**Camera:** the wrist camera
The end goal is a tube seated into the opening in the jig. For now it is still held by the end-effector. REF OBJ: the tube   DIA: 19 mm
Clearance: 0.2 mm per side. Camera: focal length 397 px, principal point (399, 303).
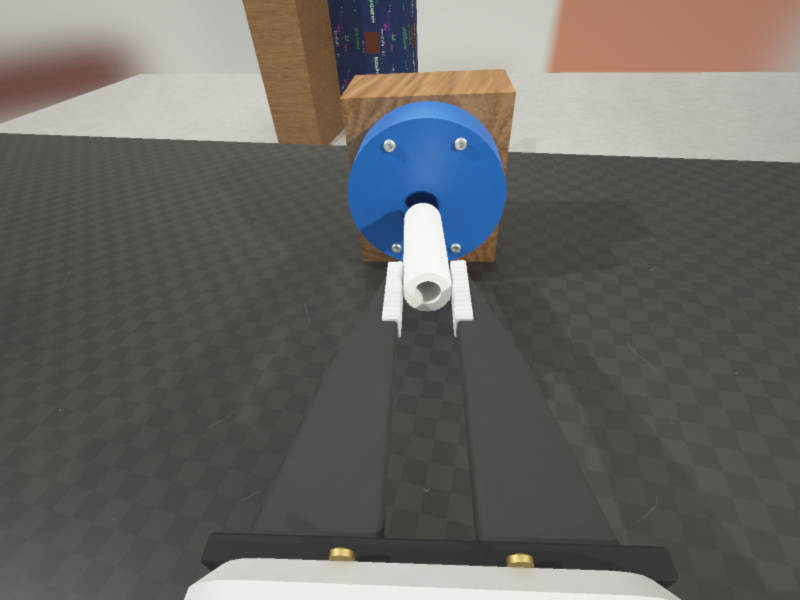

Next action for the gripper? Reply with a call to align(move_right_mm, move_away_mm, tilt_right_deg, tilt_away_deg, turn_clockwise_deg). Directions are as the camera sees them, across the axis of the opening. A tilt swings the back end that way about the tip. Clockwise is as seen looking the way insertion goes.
align(-1.3, 0.3, -3, 7, 0)
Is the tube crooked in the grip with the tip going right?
No
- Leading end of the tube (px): (422, 220)
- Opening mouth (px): (420, 210)
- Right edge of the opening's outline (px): (438, 211)
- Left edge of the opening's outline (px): (403, 209)
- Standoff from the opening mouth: 11.2 mm
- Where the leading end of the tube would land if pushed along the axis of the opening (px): (423, 210)
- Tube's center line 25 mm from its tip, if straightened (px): (420, 248)
